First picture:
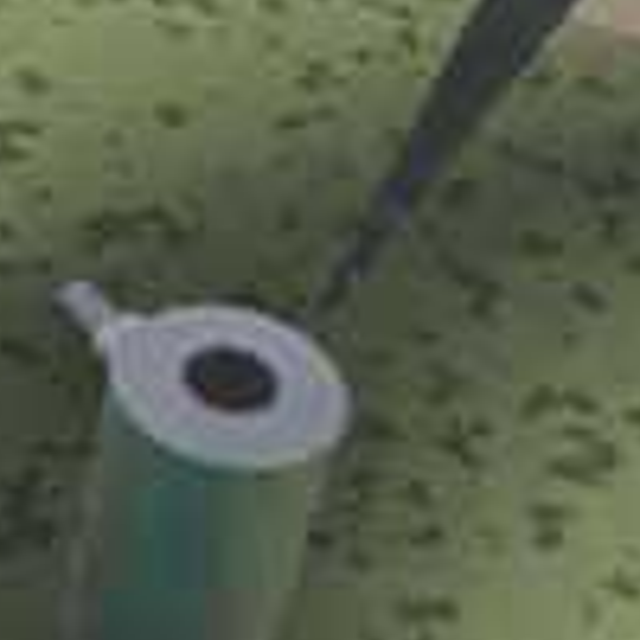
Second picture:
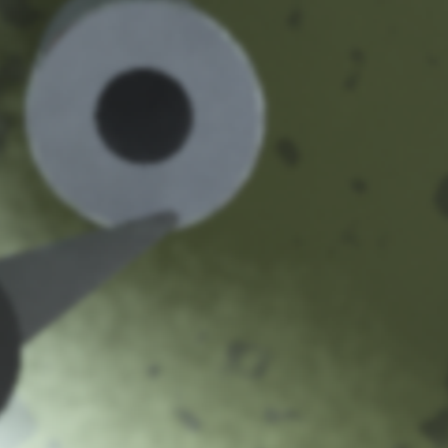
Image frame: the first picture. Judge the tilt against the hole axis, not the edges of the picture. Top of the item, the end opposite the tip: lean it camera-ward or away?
Away
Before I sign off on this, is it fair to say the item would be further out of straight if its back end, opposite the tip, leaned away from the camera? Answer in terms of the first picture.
No
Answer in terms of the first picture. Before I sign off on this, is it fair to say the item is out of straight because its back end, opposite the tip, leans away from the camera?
No
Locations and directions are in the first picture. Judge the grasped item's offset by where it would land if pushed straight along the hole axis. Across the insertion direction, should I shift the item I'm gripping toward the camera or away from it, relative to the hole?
I should shift it toward the camera.
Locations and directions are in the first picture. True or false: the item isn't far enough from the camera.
False
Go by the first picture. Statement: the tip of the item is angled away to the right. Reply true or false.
false
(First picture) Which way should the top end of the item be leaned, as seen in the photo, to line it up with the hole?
Left
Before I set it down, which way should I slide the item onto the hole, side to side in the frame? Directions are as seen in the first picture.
Left
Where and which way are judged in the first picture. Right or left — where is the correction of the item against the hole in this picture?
Left
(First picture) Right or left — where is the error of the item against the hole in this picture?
Right
